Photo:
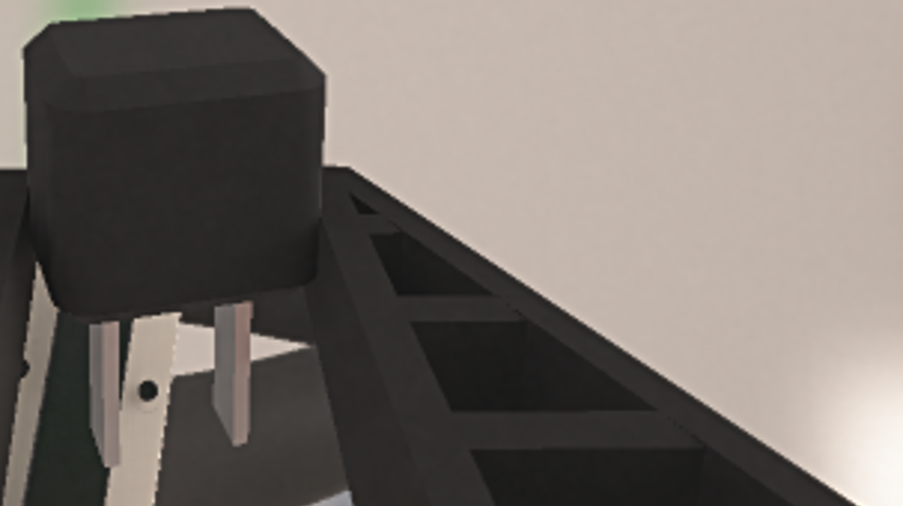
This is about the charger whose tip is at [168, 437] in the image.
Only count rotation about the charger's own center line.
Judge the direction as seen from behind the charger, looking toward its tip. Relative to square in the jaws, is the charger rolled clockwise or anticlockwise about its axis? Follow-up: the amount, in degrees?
anticlockwise, 14°
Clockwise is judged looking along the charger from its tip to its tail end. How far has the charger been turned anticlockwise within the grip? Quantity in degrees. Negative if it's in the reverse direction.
-14
